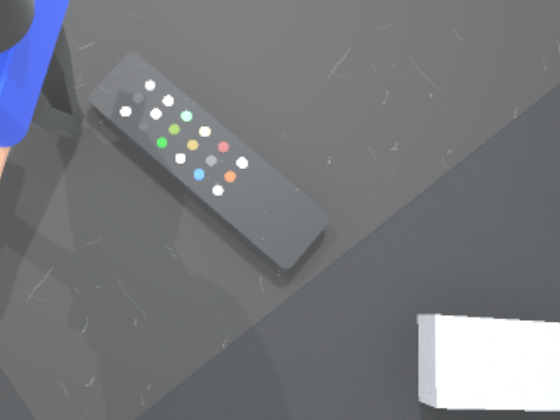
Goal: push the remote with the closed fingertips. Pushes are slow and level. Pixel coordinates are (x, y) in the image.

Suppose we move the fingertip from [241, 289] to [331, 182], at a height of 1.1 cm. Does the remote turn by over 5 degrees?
Yes.
